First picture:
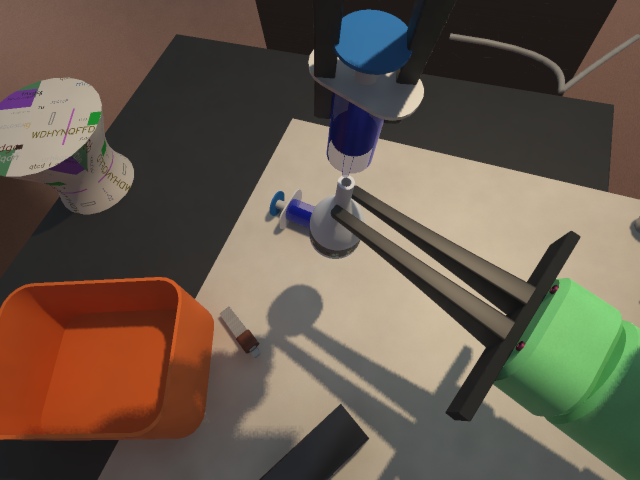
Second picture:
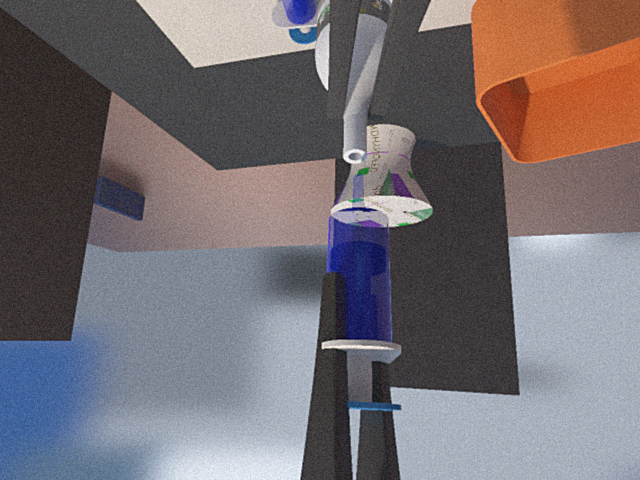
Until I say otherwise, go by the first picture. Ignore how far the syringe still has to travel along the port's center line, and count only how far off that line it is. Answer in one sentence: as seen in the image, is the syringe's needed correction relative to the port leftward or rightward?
Its needed correction is rightward.
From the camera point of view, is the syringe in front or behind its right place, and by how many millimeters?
In front, 0.9 mm
